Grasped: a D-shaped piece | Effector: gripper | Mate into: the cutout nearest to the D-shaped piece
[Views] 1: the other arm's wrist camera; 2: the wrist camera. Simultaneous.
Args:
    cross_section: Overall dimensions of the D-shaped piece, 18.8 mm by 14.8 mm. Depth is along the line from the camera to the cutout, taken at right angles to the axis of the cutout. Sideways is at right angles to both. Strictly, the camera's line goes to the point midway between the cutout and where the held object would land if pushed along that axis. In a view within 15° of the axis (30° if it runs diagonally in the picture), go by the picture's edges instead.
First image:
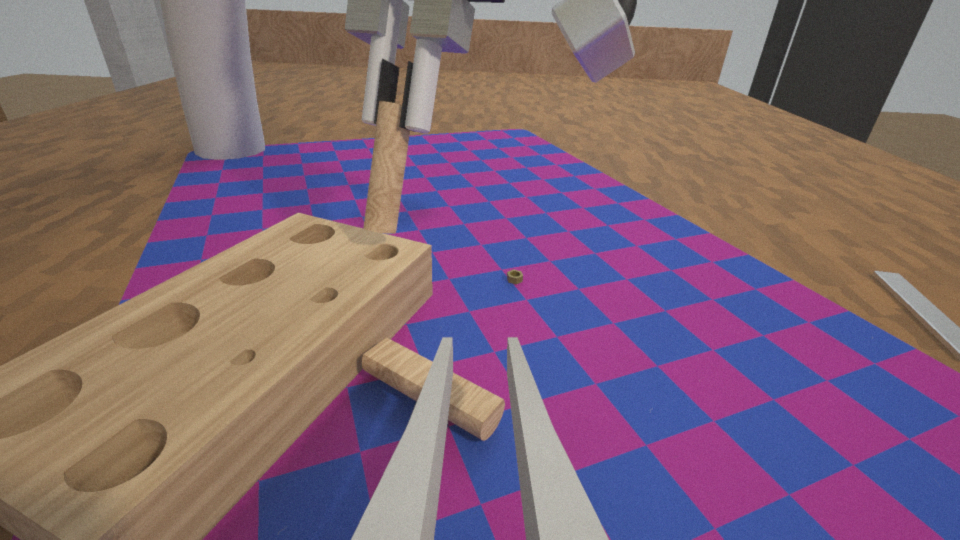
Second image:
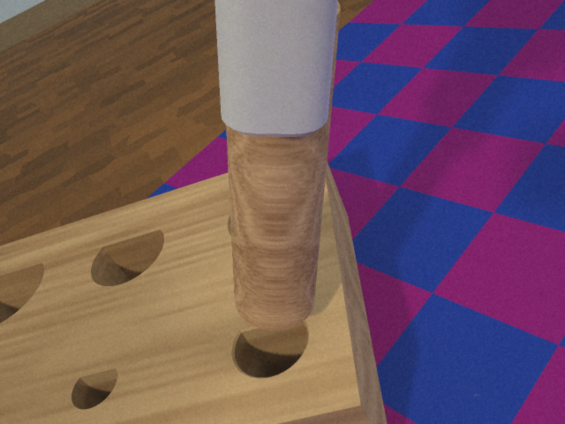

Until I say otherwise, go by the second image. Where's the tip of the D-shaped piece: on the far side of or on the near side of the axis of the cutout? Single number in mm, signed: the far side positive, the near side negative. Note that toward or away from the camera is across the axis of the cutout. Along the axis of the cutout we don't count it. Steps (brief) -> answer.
The second image: leading end at (274, 298), cutout at (269, 341)
The first image: leading end at (379, 230), cutout at (381, 251)
Let g be the gap along the axis, d the offset away from the second image's camera, and s the offset to the right in the second image
s ≈ 6.2 mm
In the second image it looks 7.8 mm out along the axis: 0.66 g + 0.75 d - 0.03 s = 7.8
In the first image it looks 0.1 mm across the axis (right is positive): -0.97 d + 0.23 s = 0.1
Solving: g = 10.5 mm, d = 1.4 mm
=> 1.4
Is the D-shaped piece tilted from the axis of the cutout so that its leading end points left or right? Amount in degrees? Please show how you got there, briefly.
Leading end at (274, 298)
30 mm back along its center line: (276, 197)
If it were straight, that would be at (222, 206)
The difference has a component of 50.1 px right
At about 4.96 px/mm, that's 50.1 / 4.96 = 10.1 mm
Its rear end leans asin(10.1 / 30) = 20° that way, so its leading end points left
=> left, 20 degrees
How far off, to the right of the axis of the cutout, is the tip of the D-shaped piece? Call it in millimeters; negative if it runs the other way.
6.2
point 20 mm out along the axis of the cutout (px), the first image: (378, 219)
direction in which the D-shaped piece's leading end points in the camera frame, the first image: [-0.17, 0.97, 0.19]
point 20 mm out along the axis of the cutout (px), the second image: (237, 290)
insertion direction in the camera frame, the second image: [0.34, 0.71, 0.62]
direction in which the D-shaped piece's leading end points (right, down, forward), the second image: [-0.02, 0.76, 0.64]
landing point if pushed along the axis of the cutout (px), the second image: (289, 324)
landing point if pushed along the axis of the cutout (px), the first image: (380, 246)
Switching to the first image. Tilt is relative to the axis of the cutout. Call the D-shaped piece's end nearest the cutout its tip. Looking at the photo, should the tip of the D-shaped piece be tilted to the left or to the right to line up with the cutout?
To the right.
